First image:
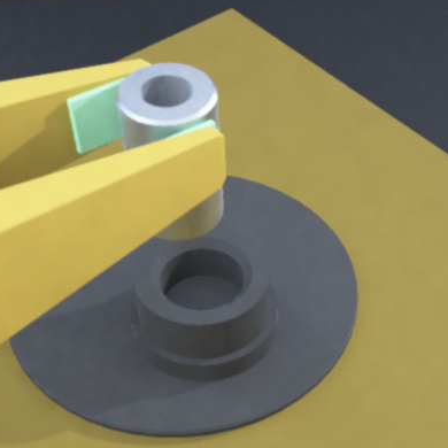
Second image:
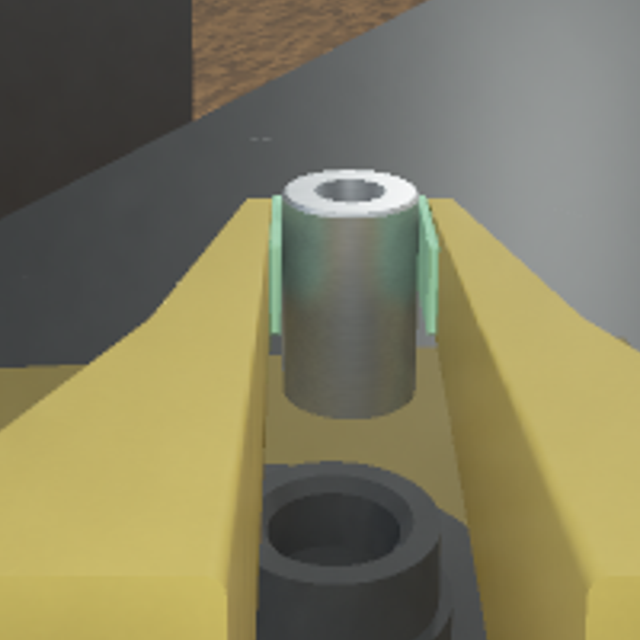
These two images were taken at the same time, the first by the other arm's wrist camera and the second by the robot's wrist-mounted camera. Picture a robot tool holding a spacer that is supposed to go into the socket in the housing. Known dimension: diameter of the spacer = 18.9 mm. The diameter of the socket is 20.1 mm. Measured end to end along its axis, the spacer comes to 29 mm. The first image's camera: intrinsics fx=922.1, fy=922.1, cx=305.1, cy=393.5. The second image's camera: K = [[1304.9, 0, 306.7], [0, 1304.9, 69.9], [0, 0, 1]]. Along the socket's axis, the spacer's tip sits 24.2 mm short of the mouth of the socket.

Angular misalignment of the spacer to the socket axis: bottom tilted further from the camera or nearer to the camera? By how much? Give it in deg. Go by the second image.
0°

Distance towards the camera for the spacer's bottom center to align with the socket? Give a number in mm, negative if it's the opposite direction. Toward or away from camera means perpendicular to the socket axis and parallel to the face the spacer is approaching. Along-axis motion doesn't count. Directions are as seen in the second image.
-5

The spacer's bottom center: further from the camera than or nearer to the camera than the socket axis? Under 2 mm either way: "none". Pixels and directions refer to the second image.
Nearer
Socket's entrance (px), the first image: (201, 272)
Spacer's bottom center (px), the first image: (179, 209)
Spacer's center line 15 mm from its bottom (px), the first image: (173, 152)
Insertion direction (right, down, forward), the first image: [-0.03, 0.59, 0.81]
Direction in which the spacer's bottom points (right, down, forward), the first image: [-0.03, 0.59, 0.81]
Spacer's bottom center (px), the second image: (348, 386)
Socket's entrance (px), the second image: (333, 517)
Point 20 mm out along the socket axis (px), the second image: (334, 396)
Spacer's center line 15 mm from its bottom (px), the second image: (349, 288)
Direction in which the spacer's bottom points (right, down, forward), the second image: [0.00, 0.97, 0.24]
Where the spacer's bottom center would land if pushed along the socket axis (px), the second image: (347, 537)
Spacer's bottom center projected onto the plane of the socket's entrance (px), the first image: (187, 286)
